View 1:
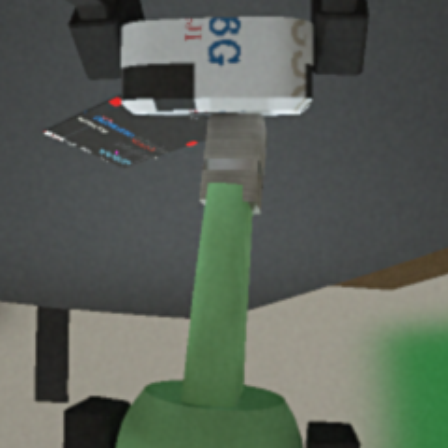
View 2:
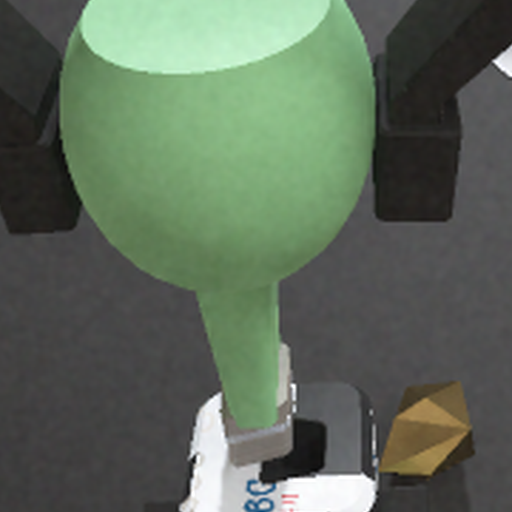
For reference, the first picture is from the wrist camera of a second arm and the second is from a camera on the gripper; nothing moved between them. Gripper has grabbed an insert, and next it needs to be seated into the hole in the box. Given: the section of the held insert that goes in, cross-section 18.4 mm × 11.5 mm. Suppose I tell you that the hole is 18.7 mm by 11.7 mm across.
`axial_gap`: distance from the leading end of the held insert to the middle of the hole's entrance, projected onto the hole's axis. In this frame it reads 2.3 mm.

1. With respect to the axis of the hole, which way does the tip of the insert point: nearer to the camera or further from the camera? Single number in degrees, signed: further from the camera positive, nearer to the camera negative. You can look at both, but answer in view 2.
17
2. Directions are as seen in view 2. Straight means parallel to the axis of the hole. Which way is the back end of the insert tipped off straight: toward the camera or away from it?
The back end is tipped toward the camera.
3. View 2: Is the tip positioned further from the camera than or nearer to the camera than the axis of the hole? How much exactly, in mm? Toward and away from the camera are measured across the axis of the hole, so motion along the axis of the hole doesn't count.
further, 5 mm
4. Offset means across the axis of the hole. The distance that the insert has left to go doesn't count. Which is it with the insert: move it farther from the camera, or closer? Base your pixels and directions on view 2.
Move it closer to the camera, 5 mm.
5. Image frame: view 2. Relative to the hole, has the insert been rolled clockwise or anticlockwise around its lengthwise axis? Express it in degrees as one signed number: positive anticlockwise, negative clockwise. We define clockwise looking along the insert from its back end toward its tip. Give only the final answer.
0
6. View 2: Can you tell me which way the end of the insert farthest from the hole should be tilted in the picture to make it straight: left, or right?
Left
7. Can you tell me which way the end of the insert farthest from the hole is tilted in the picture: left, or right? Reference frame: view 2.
Right
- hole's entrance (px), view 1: (209, 113)
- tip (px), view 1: (239, 123)
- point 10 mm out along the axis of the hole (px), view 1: (209, 161)
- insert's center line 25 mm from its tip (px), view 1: (227, 242)
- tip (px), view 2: (263, 426)
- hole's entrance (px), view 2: (294, 446)
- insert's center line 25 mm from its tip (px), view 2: (251, 347)
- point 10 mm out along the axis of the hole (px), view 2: (287, 406)
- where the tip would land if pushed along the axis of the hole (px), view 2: (265, 435)
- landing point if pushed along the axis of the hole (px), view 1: (239, 113)
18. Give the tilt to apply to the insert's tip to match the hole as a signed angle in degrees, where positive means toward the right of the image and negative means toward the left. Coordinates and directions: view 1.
-7°
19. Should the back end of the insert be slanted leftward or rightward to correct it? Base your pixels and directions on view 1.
It should be slanted rightward.
